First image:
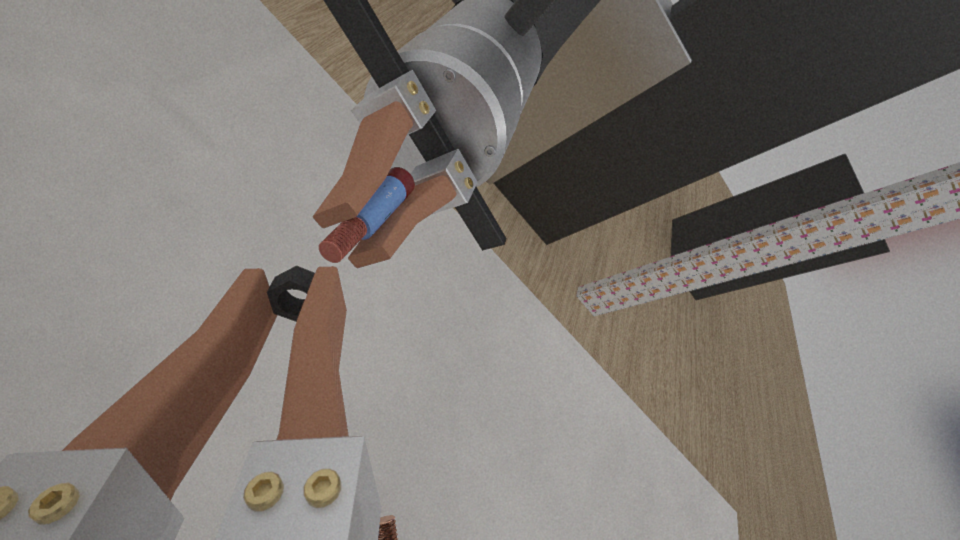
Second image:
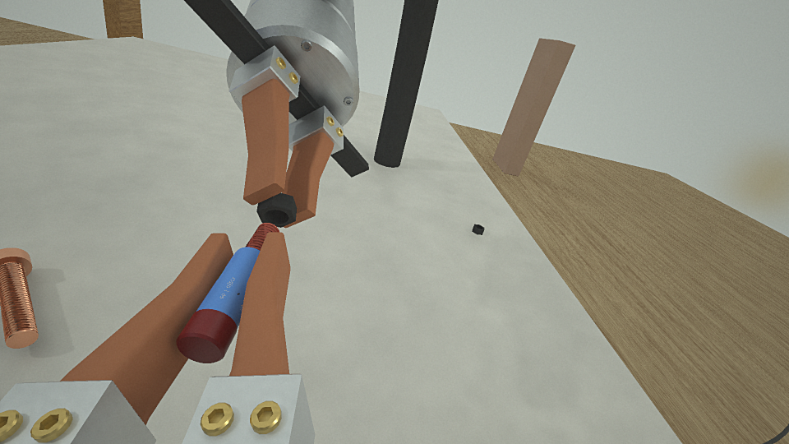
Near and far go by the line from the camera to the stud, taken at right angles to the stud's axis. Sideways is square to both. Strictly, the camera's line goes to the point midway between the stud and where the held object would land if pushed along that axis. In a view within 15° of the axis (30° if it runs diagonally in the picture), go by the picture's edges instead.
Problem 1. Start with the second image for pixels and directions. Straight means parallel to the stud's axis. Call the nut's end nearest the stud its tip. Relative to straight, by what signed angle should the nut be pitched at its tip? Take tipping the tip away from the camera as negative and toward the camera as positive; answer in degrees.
+12°

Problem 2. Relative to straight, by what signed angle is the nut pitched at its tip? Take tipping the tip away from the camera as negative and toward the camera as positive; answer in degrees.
-12°

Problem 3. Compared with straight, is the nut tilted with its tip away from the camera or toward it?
It's tilted with its tip away from the camera.

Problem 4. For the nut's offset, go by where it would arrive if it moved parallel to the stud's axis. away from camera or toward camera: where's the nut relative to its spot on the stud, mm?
away from camera, 3.1 mm

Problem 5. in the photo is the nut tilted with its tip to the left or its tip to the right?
right
